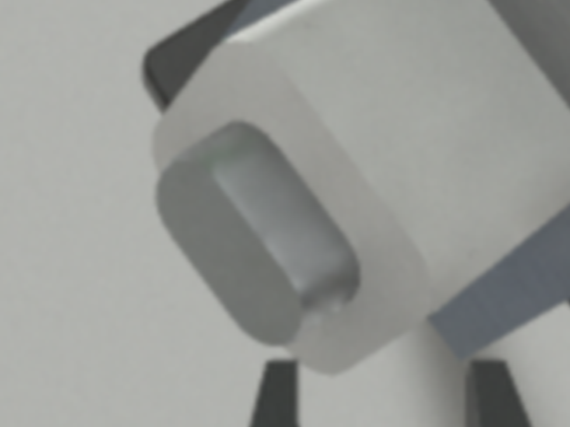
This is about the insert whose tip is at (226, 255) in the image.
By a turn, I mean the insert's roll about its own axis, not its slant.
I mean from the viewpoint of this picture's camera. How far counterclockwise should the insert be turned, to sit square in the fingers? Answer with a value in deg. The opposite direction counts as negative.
-9
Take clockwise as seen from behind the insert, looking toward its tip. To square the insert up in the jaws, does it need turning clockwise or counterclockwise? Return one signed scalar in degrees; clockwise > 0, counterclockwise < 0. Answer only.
-9
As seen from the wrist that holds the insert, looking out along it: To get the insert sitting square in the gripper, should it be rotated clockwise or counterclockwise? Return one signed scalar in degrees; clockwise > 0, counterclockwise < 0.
-9
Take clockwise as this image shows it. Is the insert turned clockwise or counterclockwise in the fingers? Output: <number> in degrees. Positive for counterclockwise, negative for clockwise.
+9
